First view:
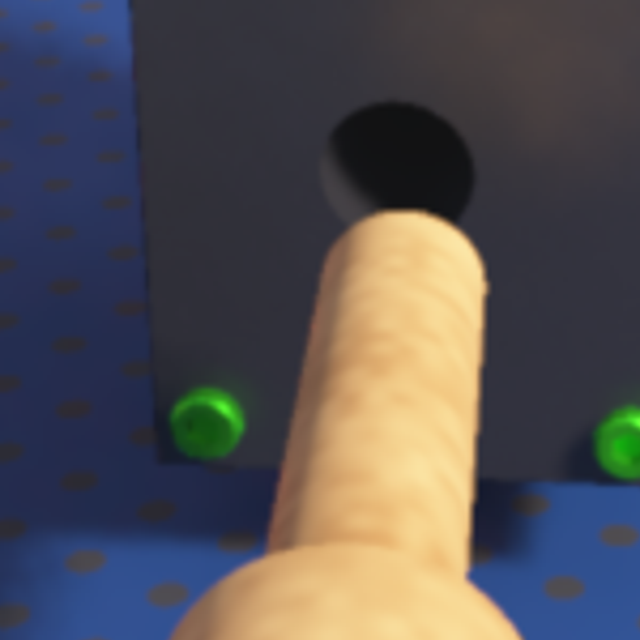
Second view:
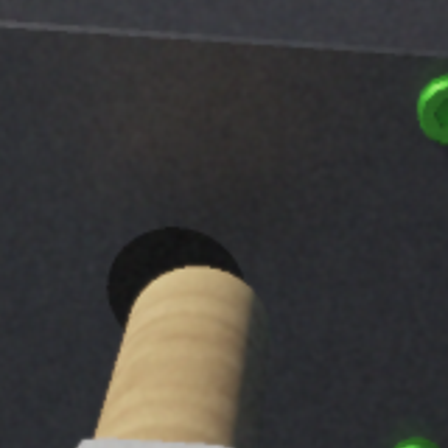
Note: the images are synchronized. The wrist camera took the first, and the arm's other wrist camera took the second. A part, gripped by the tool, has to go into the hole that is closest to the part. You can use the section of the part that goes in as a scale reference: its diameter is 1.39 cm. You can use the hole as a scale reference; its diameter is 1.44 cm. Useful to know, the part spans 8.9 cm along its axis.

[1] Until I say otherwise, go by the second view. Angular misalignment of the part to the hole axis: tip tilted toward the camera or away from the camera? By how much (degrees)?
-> away, 5.1°

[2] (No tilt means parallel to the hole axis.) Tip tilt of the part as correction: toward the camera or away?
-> As correction, the tip should be tilted 5.1° toward the camera.

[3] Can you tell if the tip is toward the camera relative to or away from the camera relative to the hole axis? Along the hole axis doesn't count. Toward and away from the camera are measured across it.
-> toward

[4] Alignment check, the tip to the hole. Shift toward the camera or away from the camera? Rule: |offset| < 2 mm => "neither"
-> away

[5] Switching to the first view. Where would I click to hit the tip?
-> (403, 286)

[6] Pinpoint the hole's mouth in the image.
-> (397, 173)

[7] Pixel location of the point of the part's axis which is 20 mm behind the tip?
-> (387, 403)

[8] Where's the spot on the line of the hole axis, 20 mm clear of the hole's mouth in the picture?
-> (361, 272)

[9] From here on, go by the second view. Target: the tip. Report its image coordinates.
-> (200, 335)

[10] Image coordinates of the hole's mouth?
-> (176, 291)

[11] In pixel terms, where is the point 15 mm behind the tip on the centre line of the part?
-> (188, 395)

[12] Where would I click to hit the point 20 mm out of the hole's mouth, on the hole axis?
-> (160, 380)

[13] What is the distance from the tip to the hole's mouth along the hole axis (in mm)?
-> 15.6 mm

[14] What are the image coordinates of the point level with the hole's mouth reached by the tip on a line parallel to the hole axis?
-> (210, 269)

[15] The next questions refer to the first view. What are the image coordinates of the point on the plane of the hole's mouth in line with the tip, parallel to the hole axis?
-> (428, 208)

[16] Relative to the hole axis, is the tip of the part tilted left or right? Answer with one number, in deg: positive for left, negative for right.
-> 4.8

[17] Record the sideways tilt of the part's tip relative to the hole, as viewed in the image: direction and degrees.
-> Left, 4.8°
